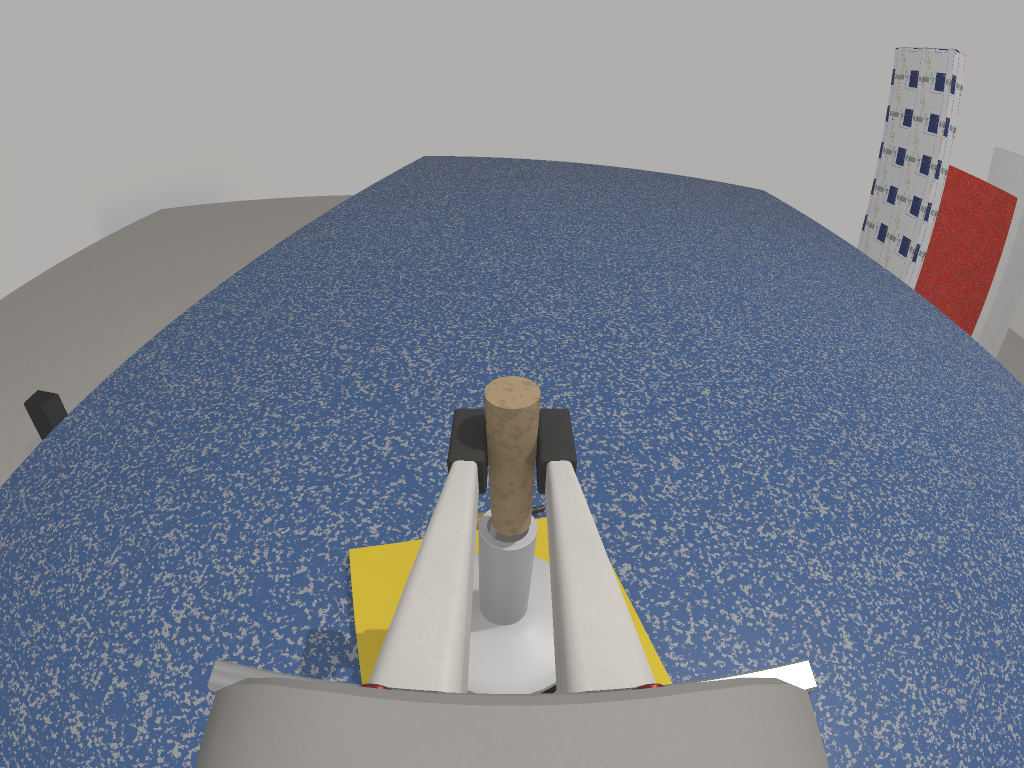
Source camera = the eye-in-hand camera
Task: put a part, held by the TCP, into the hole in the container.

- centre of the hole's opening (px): (508, 526)
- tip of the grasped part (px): (511, 520)
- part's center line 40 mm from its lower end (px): (512, 409)
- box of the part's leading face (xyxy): [491, 505, 530, 535]
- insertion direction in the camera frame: [-0.04, 0.83, 0.56]
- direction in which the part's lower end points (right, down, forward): [-0.01, 0.82, 0.58]
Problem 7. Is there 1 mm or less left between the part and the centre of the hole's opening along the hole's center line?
no
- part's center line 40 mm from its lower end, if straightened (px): (518, 407)
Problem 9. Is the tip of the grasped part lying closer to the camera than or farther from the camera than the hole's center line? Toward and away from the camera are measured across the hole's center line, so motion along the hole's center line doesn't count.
closer
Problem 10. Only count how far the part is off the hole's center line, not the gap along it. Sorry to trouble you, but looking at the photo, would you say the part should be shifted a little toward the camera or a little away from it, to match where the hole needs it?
away
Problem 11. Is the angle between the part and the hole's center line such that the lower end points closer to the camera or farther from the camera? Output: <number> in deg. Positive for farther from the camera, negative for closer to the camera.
+1
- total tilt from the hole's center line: 2 degrees
